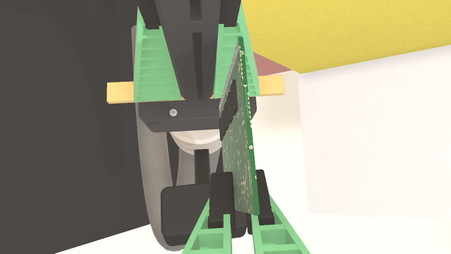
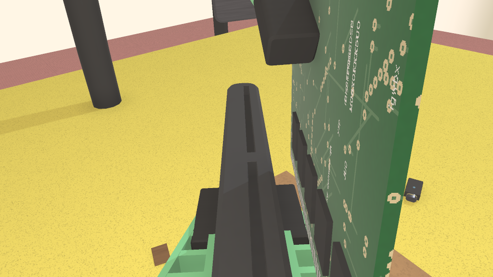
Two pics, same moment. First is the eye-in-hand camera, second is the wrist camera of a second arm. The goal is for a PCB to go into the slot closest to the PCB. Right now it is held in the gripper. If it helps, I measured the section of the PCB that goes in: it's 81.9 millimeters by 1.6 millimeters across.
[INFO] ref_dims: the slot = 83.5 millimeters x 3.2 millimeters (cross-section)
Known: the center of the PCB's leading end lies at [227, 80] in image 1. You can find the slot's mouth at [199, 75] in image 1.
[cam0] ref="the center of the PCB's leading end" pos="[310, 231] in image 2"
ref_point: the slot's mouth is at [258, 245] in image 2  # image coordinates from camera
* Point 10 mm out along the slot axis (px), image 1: [200, 96]
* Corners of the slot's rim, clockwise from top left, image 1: [192, 33], [201, 33], [203, 99], [198, 99]
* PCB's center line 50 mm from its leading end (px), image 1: [236, 190]
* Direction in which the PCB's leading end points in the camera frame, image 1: [-0.07, -0.97, 0.21]
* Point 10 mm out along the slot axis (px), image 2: [257, 213]
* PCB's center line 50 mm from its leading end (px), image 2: [320, 17]
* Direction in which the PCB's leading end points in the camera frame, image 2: [0.04, 0.91, 0.41]
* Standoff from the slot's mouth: 3.3 mm
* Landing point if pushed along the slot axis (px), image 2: [309, 241]
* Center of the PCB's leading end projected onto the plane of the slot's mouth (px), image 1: [227, 74]
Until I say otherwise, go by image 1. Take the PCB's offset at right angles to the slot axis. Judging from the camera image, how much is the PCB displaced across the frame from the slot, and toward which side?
12.9 mm toward the right
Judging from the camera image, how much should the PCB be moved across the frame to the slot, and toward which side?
12.9 mm toward the left
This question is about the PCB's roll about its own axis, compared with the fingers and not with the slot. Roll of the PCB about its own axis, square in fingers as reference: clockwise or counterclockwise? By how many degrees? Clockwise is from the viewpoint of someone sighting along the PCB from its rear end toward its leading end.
Clockwise, 8°
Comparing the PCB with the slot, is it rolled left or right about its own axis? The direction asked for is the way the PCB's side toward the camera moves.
Right
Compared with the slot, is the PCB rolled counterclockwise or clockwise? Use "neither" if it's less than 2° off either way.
Clockwise
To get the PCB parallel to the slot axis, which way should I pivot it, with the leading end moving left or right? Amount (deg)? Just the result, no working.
0°
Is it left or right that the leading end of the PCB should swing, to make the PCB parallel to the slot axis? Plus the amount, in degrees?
0°
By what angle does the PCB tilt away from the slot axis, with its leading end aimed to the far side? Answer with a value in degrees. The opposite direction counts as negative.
2
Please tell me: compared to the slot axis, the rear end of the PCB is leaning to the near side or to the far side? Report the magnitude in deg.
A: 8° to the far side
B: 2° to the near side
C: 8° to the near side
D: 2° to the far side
B
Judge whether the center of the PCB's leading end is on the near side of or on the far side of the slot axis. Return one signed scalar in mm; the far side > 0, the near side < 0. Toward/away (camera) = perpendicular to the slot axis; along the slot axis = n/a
0.2
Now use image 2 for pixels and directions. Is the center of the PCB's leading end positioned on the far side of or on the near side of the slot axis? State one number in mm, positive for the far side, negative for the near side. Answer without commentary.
2.1
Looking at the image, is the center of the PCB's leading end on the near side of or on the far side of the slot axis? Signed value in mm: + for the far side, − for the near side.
2.1
